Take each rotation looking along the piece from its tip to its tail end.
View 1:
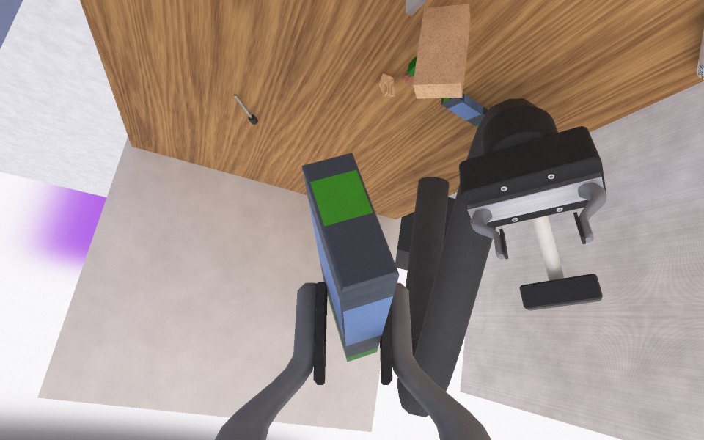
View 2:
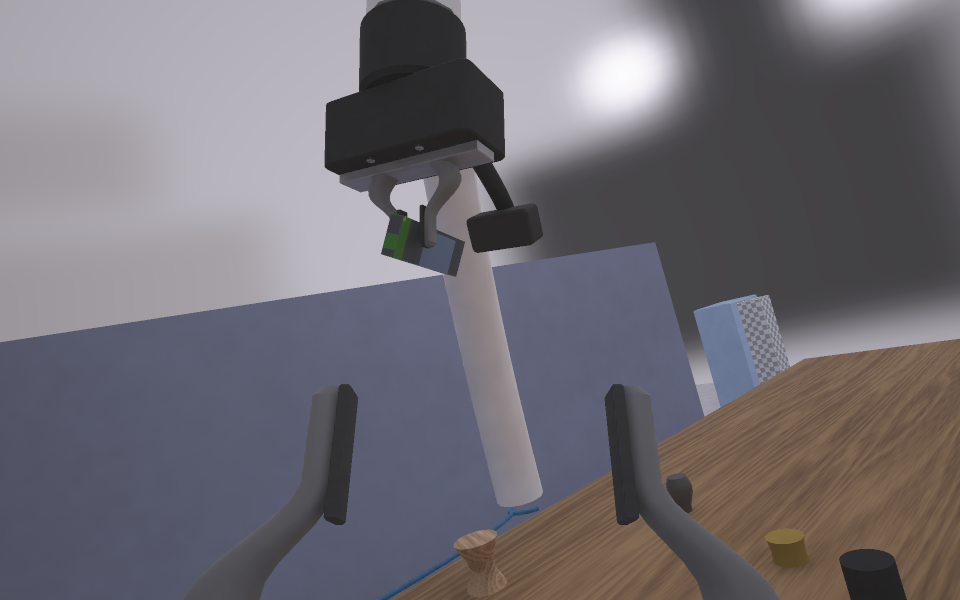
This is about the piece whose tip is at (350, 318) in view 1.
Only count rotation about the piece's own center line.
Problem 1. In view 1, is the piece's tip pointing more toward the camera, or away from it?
away

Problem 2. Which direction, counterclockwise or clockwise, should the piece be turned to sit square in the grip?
counterclockwise
